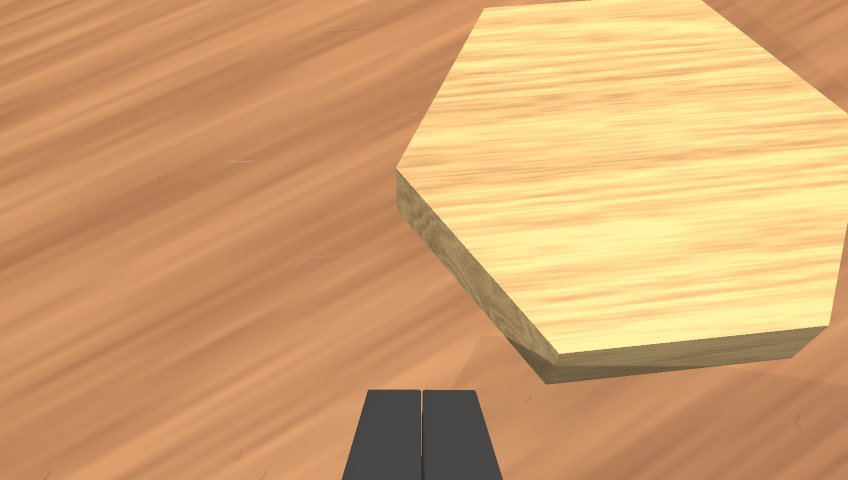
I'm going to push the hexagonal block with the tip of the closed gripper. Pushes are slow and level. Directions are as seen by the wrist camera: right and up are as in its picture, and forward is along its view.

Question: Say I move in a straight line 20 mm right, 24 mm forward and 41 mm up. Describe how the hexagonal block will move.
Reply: It slides, and turns clockwise by about 10° (seen from above).
